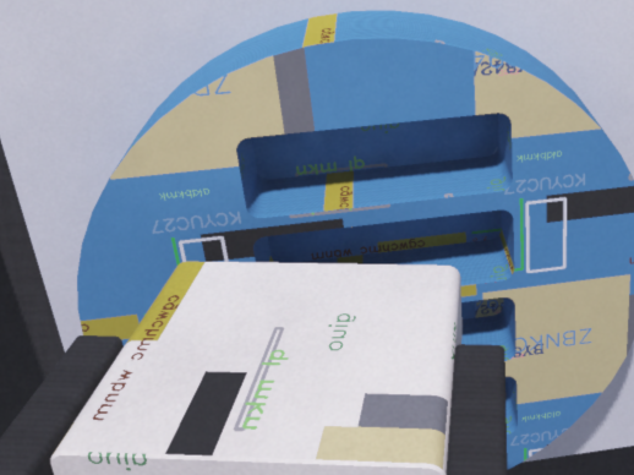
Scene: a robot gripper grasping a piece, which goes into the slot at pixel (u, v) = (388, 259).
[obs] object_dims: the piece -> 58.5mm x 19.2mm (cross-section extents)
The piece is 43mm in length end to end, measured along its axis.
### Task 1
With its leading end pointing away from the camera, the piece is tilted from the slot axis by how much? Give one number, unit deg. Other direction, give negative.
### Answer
-1

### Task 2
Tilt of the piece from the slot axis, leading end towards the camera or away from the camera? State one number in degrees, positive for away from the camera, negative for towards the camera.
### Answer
-1

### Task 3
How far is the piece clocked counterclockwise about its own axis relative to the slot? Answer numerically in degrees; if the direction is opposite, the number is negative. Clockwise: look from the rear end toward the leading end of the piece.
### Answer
-1

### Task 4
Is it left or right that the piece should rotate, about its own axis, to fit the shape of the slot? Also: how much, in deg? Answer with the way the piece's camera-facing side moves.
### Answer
1° left

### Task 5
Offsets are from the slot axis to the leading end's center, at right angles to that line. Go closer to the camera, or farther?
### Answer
Farther.

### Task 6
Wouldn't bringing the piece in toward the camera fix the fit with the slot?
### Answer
No

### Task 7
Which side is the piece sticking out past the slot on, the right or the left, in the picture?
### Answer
left

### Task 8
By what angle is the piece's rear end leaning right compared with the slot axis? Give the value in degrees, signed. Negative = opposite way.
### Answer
-10

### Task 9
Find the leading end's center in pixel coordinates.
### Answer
(319, 300)

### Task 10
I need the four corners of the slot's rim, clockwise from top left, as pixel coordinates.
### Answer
(251, 238), (513, 208), (514, 279), (263, 310)

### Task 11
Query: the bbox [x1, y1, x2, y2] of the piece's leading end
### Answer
[174, 260, 462, 341]

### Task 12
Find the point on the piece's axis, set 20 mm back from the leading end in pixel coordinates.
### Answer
(293, 379)

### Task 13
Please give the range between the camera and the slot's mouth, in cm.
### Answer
16.8 cm

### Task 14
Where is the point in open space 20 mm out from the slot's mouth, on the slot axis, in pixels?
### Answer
(392, 321)

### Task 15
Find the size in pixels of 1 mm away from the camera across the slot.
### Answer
3.6

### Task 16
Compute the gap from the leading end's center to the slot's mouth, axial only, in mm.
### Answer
15.3

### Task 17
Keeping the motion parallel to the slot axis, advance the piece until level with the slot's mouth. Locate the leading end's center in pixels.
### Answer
(323, 254)

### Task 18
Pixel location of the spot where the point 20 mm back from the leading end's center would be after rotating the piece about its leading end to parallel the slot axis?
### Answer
(313, 378)
